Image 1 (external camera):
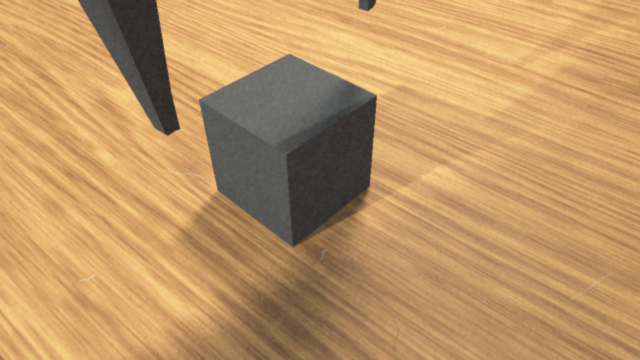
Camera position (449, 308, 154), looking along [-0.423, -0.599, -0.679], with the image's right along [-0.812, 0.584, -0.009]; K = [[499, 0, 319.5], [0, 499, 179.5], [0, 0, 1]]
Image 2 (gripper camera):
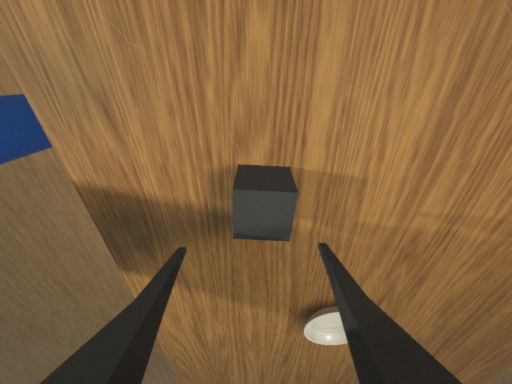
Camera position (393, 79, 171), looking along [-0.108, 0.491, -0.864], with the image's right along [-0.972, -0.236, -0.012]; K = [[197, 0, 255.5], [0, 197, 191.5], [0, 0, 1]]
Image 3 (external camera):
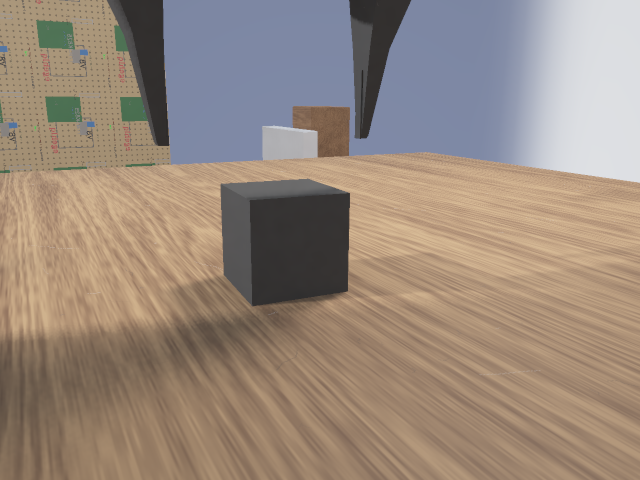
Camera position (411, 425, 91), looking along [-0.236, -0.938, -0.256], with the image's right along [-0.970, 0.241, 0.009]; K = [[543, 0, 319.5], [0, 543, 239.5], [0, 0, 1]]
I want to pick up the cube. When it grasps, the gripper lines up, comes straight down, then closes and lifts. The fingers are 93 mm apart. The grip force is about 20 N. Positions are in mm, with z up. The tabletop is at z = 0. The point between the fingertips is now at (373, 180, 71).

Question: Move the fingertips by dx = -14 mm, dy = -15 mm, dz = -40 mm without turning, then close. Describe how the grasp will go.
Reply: It's held firmly, and lifts cleanly.

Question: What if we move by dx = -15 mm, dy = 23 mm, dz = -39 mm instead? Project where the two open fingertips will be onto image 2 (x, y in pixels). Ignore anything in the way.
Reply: (213, 237) and (312, 234)

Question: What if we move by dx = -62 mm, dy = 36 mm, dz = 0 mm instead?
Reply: (258, 291) and (371, 289)
